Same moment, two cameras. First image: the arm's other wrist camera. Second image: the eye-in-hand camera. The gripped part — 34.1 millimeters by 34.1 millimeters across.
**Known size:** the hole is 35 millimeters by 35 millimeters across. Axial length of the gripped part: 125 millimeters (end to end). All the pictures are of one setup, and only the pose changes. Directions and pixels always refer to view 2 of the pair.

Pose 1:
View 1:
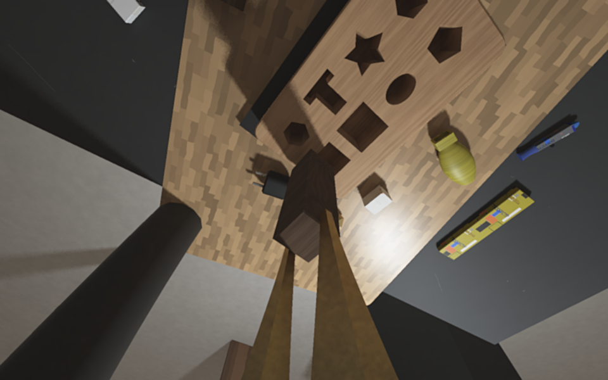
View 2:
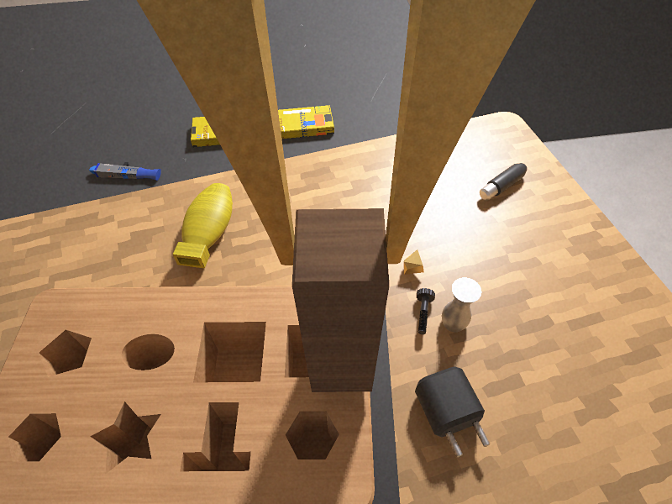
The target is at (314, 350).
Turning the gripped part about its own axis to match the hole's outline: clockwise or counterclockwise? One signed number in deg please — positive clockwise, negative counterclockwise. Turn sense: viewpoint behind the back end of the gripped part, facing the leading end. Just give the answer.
0
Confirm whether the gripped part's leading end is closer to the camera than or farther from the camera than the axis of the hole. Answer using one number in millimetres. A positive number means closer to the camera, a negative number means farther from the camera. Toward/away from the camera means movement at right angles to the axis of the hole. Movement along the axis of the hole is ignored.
13.5
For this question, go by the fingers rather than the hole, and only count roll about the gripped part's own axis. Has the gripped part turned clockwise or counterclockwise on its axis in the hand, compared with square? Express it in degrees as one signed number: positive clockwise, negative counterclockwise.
0
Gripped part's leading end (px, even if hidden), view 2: (341, 363)
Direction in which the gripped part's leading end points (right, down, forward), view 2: [0.01, 0.55, 0.84]

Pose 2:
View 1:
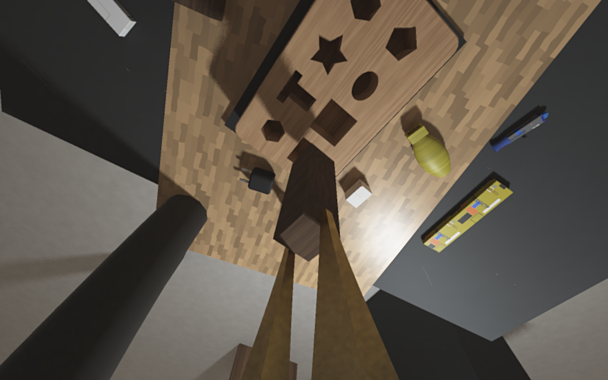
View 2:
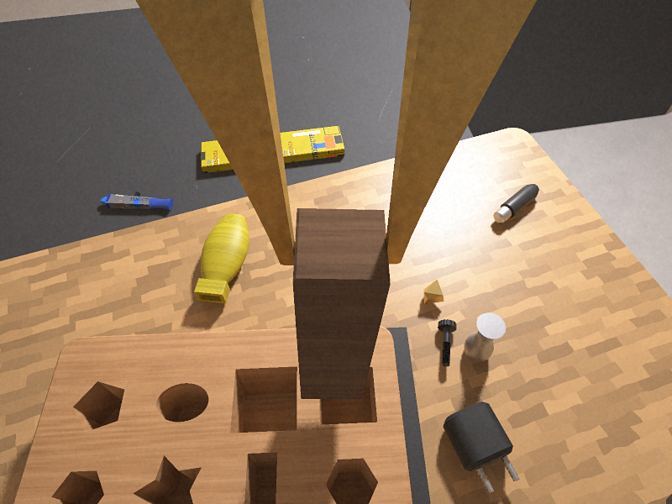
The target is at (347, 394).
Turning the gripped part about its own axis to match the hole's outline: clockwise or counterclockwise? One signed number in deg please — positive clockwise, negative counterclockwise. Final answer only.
-2
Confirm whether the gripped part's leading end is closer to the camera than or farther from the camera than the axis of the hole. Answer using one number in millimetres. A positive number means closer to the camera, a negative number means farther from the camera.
-5.1
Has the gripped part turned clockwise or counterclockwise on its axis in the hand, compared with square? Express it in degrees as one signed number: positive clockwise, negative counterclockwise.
0
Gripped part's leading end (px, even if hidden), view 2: (331, 370)
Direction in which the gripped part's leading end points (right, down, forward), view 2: [-0.04, 0.58, 0.81]
